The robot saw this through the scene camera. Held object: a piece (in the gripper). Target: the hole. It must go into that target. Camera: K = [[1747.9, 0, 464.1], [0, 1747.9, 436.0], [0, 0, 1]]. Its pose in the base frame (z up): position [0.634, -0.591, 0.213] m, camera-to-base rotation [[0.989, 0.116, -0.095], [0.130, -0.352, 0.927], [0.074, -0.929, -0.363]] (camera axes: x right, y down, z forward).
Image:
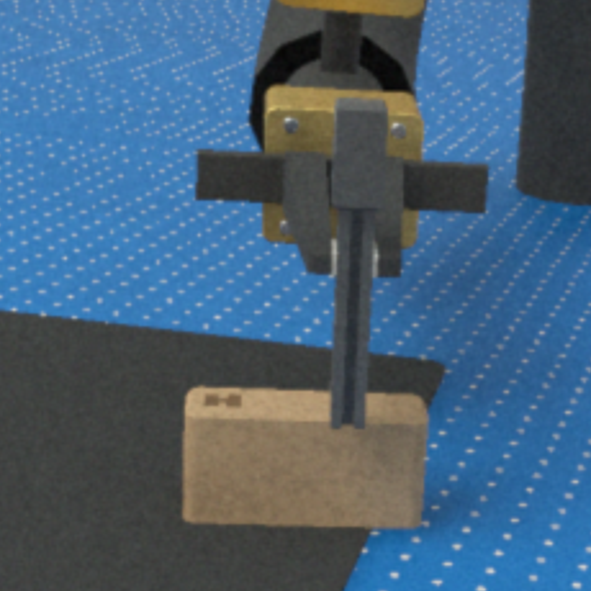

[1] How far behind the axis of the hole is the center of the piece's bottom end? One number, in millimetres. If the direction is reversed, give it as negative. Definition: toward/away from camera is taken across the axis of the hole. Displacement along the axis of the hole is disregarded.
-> -21.3
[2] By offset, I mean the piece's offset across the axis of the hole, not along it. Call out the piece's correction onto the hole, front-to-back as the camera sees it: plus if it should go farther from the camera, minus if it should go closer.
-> +21.3 mm
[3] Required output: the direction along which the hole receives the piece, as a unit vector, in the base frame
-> [0.00, 0.00, -1.00]
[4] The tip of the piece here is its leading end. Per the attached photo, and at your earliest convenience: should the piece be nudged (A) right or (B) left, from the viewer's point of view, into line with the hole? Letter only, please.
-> B
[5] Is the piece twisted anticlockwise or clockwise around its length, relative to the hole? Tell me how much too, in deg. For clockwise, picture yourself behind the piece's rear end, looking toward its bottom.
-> Hard to tell from this view: somewhere between 22° clockwise and 14° anticlockwise. I'd look again from closer, or from another side.
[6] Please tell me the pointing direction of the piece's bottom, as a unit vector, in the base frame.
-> [0.01, -0.01, -1.00]
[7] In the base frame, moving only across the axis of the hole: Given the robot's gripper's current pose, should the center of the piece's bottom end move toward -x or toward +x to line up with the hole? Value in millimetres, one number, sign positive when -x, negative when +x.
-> 39.0
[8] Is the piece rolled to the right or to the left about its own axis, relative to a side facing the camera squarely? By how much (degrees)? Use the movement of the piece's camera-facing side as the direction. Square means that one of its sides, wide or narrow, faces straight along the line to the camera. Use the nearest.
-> Unclear from this view: probably between 12° left and 23° right. I'd look again from closer, or from another side.
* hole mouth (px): x=223, y=399
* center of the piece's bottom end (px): x=347, y=423
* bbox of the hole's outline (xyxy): [204, 393, 241, 406]
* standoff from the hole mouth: 2.4 mm
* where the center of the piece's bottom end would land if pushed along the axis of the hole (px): x=346, y=431
